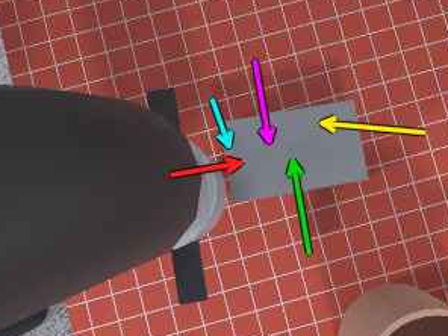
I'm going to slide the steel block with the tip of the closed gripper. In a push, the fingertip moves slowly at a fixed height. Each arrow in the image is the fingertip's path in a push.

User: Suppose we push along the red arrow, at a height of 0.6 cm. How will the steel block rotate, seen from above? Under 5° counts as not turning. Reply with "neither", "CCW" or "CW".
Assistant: neither
